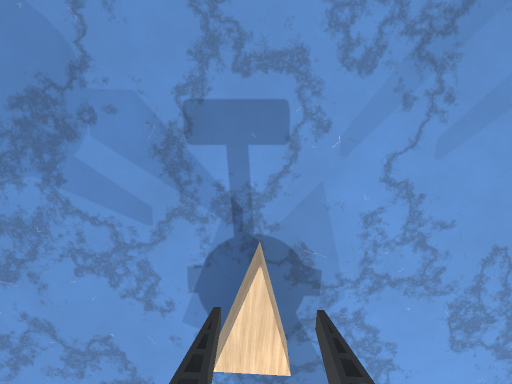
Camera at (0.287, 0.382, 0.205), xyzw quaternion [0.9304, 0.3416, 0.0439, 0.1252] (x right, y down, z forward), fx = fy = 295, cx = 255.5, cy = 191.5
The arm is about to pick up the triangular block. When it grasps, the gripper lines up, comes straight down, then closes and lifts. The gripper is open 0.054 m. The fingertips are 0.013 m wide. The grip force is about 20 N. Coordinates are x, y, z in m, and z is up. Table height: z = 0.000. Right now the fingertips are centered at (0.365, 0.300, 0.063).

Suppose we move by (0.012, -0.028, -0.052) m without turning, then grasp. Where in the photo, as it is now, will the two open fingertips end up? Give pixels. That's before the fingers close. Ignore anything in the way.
(218, 304) and (289, 306)

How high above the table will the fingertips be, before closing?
0.011 m

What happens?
It's held firmly, and lifts cleanly.
